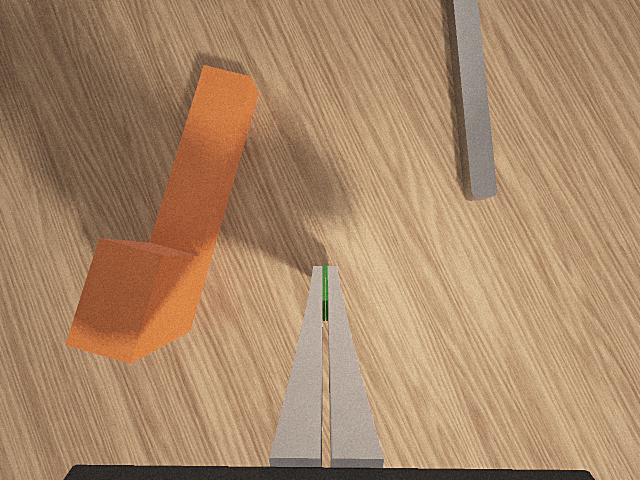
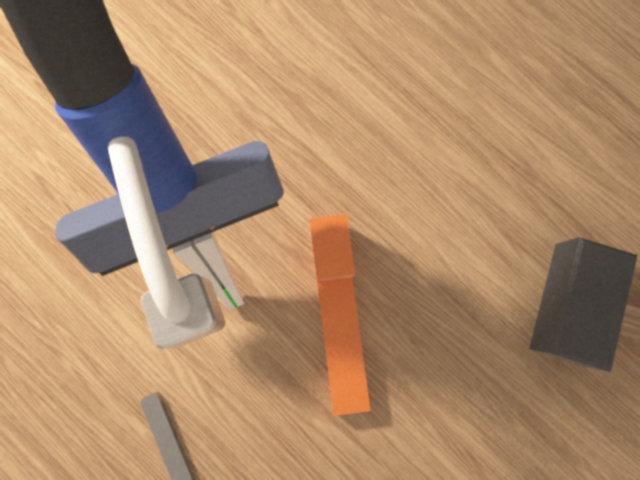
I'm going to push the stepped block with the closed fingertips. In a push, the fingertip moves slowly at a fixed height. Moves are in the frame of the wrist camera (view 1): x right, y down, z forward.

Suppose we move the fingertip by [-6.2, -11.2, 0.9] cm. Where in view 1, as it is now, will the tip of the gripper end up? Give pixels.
[226, 93]

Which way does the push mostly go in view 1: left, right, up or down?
up

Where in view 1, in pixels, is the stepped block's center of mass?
[178, 232]

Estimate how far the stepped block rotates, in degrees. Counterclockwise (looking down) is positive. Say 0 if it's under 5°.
12
